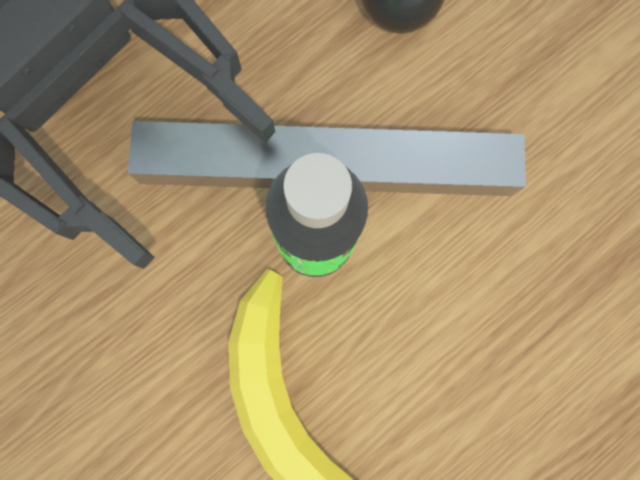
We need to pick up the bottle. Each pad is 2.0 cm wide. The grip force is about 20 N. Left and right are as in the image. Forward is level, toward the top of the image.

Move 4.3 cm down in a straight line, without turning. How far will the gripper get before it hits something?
About 1.5 cm
